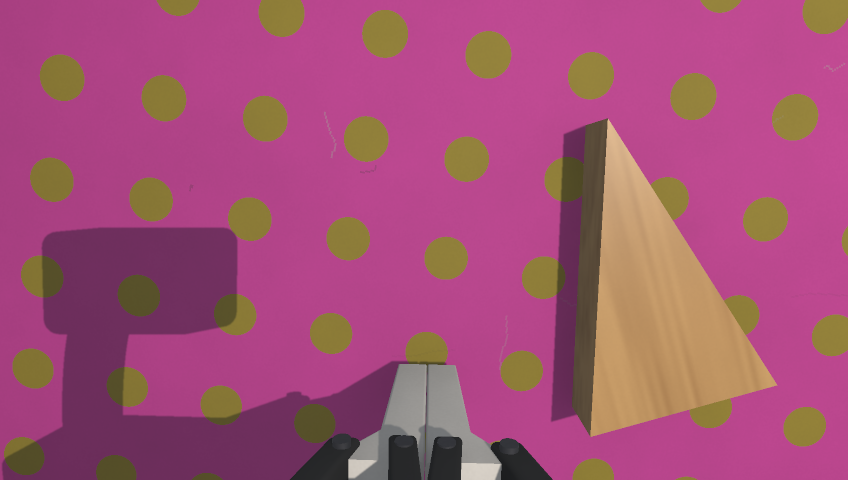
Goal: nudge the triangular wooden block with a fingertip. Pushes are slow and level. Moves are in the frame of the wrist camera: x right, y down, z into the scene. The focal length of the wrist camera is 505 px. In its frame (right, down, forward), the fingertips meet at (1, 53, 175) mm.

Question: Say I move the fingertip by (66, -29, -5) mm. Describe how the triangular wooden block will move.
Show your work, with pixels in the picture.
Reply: The push goes from (426, 391) to (622, 309).
In the picture, it goes mostly right.
The center of mass is at (644, 309). Projected to the push's height, it's at (640, 306).
The push's line passes through the center of mass.
Pushing right, through the center of mass, slides it with almost no turn.
Answer: It slides along with almost no turn.

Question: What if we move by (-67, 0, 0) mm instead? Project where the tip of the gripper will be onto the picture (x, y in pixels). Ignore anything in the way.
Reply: (232, 391)

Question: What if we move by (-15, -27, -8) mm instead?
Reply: (380, 317)

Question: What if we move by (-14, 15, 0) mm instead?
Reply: (387, 435)
